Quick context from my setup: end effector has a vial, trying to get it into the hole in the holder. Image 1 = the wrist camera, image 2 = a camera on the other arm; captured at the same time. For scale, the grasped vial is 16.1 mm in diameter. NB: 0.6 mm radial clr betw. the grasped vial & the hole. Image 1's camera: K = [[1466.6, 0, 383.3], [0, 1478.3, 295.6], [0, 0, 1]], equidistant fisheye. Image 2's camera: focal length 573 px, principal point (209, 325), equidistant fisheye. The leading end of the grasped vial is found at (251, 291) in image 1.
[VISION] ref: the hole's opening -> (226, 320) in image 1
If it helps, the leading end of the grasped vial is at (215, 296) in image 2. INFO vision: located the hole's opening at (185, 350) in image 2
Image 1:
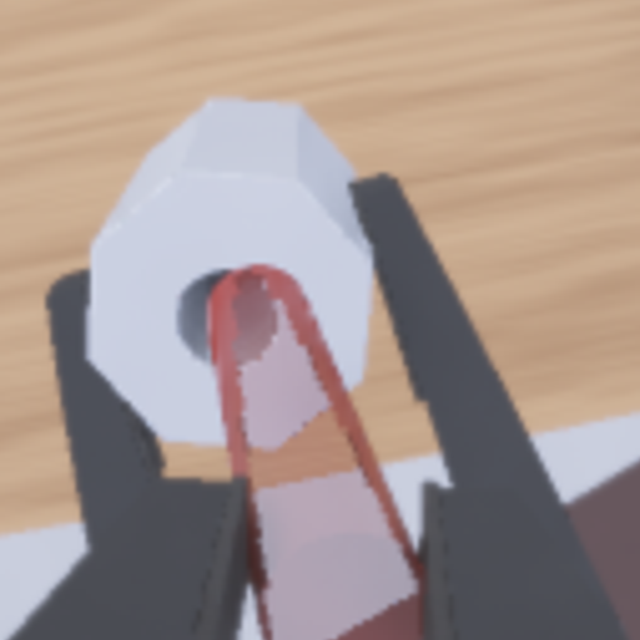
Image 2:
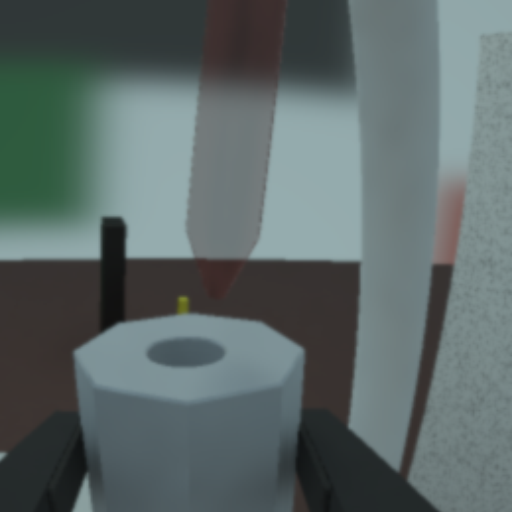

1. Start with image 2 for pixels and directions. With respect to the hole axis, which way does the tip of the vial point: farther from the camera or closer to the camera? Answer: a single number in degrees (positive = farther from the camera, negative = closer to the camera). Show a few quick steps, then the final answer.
If it were straight, the vial would be seen about 74° from end-on
It's seen about 72° from end-on
Its back end leans 74 - 72 = 2° closer to the camera, so its tip points farther from the camera
So: 2
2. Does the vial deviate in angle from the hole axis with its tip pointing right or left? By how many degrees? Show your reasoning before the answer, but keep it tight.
Tip at (215, 296)
50 mm back along its center line: (240, 69)
If it were straight, that would be at (215, 68)
The difference has a component of 24.3 px right
At about 4.8 px/mm, that's 24.3 / 4.8 = 5.1 mm
Its back end leans asin(5.1 / 50) = 6° that way, so its tip points left
So: Left, 6 deg
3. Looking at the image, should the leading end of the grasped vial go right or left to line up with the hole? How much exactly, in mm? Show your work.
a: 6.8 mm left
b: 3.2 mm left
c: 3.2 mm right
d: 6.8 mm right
Tip at (215, 296), hole at (185, 350)
Gap along the axis ≈ 10.8 mm
Pushed straight in, it lands at (215, 340)
Its miss has a component of 30.1 px right
Scale that way ≈ 4.43 px/mm
Offset = 30.1 / 4.43 = 6.8 mm
So: a
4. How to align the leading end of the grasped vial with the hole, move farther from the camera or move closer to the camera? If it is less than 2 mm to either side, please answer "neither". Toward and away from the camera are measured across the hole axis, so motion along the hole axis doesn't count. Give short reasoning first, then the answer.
Image 2: tip at (215, 296), hole at (185, 350)
Image 1: tip at (251, 291), hole at (226, 320)
Let g be the gap along the axis, d the offset away from image 2's camera, and s the offset to the right in image 2
s ≈ 6.8 mm
In image 2 it looks 12.2 mm out along the axis: 0.93 g + 0.37 d - 0.01 s = 12.2
In image 1 it looks -5.3 mm out along the axis: 0.28 g - 0.85 d - 0.46 s = -5.3
Solving: g = 10.8 mm, d = 6.1 mm
So: Closer
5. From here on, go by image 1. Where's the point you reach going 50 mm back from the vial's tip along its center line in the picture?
(280, 390)
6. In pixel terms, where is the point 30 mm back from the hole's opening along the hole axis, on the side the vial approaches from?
(217, 374)
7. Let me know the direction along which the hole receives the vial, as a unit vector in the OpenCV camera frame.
[-0.05, -0.26, 0.96]
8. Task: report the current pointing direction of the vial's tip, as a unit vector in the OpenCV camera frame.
[-0.16, -0.26, 0.95]
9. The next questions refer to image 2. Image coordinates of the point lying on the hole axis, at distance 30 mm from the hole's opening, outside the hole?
(183, 215)
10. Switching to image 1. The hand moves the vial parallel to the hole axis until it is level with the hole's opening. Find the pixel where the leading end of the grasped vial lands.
(253, 275)
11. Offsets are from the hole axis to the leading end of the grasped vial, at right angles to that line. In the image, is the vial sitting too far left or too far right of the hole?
Right
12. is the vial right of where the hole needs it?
yes
